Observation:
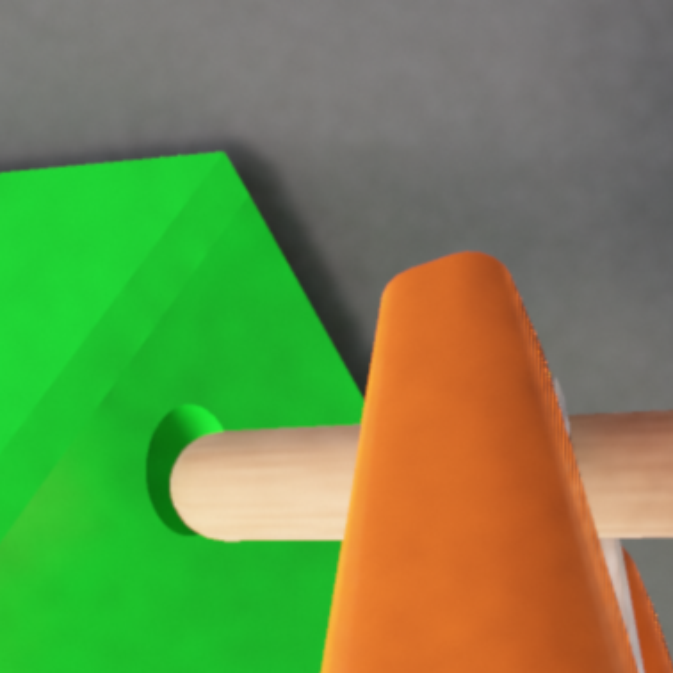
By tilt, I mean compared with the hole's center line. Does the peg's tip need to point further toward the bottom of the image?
No

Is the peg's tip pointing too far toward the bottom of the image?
Yes

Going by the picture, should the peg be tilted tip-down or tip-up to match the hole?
tip-up

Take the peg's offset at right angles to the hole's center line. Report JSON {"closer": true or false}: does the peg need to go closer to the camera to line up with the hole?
{"closer": false}

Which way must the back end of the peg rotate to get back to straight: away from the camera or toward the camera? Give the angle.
Away from the camera, 2°

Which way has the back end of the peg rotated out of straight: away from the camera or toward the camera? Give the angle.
Toward the camera, 2°

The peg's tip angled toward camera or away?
away

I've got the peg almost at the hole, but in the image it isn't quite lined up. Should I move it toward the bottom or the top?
top

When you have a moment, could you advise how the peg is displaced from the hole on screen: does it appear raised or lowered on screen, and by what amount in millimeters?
Lowered, 0.8 mm

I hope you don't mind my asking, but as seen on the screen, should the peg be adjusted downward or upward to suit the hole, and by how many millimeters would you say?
Upward, 0.8 mm
